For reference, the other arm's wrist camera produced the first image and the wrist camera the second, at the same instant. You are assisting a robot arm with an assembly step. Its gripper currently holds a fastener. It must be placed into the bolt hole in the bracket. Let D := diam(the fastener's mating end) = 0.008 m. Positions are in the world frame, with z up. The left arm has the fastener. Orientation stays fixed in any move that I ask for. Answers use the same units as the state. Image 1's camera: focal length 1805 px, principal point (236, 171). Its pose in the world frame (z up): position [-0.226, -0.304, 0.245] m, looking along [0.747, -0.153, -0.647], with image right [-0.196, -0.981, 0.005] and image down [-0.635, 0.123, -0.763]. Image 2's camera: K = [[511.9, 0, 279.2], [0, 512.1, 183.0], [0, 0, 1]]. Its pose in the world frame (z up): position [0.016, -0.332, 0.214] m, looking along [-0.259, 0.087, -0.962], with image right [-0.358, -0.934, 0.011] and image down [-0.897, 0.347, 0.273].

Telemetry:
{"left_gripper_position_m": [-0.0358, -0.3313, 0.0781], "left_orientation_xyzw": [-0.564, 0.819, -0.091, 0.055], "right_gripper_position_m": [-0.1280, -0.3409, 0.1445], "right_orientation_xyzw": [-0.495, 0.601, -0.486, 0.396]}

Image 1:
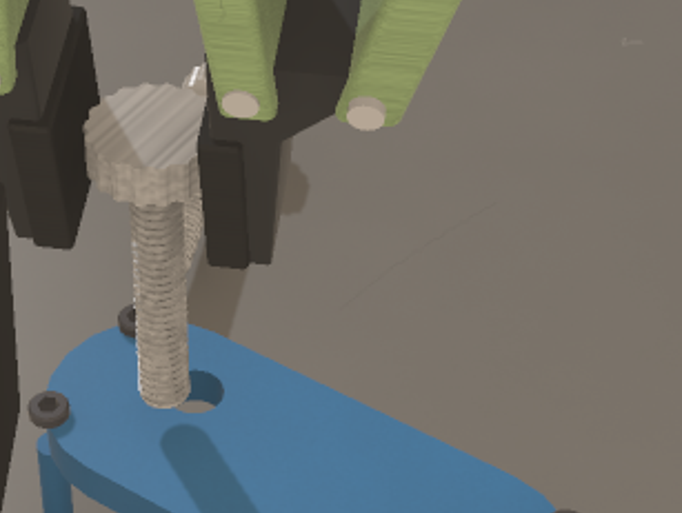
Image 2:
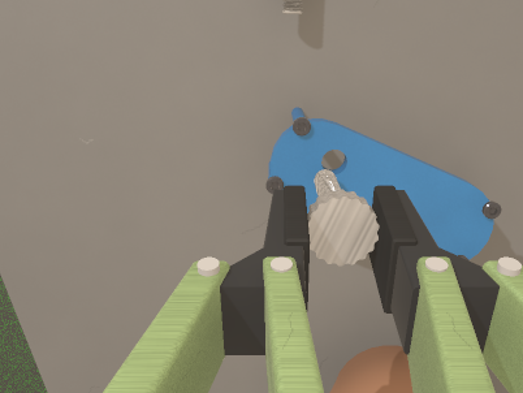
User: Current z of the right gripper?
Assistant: 0.1445 m
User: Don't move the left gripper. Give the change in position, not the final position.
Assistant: [0.0000, 0.0000, 0.0000]
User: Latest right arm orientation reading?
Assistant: [-0.495, 0.601, -0.486, 0.396]
